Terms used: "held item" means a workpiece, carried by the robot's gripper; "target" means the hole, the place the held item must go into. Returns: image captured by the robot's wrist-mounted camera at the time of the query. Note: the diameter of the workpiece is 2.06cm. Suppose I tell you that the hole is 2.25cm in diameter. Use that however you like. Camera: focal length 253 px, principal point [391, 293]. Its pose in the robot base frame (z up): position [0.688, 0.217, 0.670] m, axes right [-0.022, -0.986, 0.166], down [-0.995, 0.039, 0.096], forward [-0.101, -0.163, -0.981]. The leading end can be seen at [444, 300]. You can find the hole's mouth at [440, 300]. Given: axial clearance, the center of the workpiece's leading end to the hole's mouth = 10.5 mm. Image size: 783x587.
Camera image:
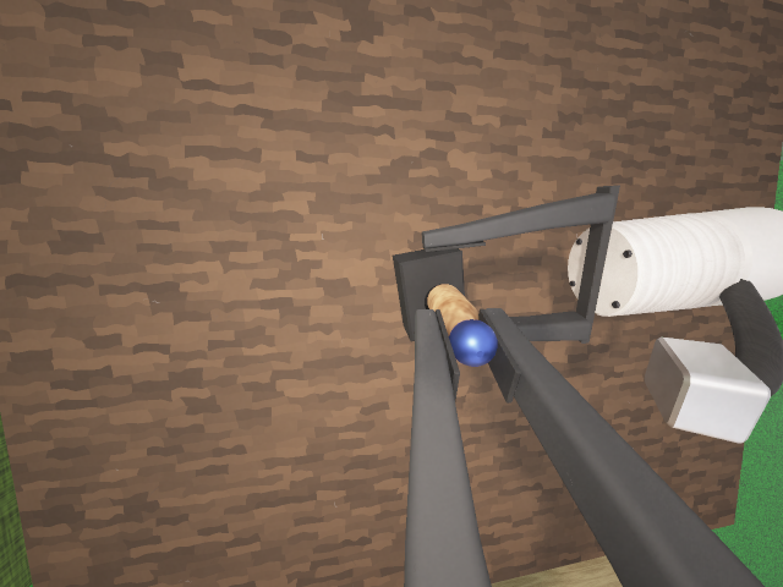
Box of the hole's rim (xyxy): [424, 284, 456, 316]
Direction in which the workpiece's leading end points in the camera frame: [0.00, -0.27, 0.96]

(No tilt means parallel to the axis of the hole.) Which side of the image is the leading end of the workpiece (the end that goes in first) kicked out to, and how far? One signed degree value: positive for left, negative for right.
-9.4°

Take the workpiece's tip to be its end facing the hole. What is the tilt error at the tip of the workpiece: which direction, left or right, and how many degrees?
Right, 9.4°

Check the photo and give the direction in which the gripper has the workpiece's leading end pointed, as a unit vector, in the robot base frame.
[0.18, -0.17, -0.97]

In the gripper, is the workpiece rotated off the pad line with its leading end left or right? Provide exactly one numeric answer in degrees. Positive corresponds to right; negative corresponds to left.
0.0

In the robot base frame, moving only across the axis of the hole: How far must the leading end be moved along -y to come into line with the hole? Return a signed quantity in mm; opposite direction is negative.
2
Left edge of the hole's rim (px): [424, 301]

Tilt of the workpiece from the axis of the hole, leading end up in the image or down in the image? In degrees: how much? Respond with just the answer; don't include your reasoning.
Down, 3.8°

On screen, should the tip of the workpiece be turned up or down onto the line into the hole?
up

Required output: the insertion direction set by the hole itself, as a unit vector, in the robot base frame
[0.24, 0.00, -0.97]
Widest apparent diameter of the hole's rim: 34 px
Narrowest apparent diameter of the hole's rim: 30 px

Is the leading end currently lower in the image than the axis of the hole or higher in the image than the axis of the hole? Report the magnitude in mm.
Higher, 4 mm
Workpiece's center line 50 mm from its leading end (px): [467, 335]
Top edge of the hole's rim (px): [441, 284]
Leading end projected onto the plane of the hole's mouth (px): [438, 294]
